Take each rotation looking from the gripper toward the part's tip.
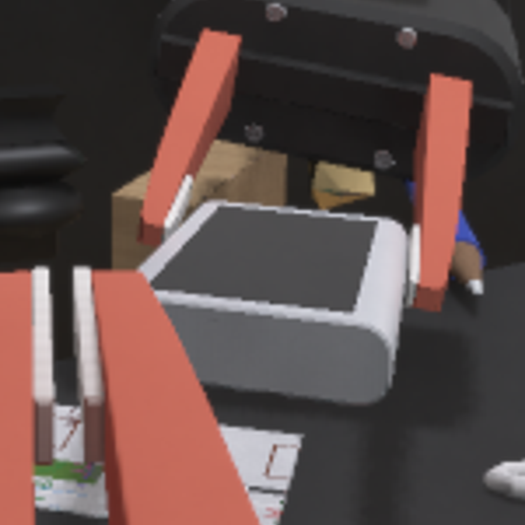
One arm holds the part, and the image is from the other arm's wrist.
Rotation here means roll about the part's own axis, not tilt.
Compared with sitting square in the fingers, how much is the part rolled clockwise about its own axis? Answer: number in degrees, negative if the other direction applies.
+7
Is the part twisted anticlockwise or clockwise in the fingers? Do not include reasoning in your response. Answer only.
Clockwise
